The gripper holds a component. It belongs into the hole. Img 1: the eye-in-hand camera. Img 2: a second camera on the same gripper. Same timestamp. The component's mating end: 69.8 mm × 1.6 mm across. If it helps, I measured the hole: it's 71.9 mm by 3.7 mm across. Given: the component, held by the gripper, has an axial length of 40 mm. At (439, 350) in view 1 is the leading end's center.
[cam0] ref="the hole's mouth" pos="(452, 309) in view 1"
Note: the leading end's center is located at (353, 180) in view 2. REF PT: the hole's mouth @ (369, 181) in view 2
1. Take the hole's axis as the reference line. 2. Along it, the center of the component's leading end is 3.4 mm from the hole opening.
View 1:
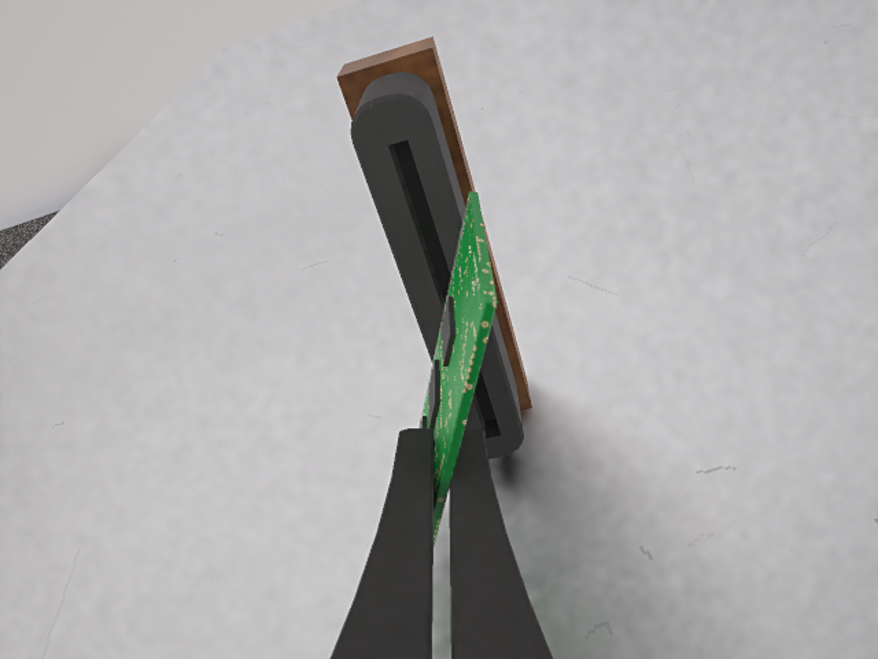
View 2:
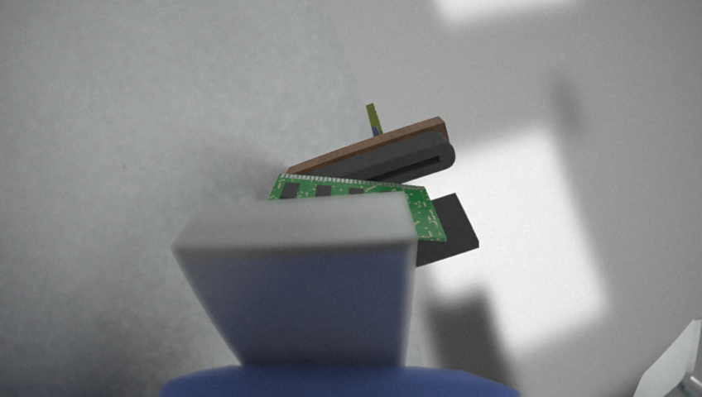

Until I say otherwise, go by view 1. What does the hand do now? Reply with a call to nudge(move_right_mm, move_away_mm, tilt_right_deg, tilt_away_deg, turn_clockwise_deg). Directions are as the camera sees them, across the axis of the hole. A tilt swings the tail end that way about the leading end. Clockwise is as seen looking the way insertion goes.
nudge(2.8, -7.7, -1, 0, -26)
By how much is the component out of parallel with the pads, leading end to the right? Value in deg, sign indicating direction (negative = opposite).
-0.9
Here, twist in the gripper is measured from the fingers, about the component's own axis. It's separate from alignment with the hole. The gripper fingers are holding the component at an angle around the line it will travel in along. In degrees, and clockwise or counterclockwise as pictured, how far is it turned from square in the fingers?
10.3 degrees, clockwise
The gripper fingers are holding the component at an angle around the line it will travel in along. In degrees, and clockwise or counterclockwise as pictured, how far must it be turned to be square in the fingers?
10.3 degrees, counterclockwise
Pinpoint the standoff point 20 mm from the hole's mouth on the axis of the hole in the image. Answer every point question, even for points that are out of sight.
(453, 366)
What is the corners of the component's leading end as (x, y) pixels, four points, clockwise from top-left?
(467, 197), (476, 199), (417, 468), (410, 467)
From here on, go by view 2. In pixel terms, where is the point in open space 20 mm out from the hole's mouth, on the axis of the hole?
(371, 202)
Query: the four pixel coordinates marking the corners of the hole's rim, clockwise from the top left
(301, 200), (439, 155), (440, 162), (304, 206)
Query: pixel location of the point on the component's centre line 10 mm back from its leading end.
(353, 191)
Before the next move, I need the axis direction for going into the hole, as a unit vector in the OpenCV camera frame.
[0.00, -0.51, 0.86]
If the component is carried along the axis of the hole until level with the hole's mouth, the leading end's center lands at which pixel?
(353, 177)
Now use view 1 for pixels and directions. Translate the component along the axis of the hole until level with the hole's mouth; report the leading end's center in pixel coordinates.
(439, 341)
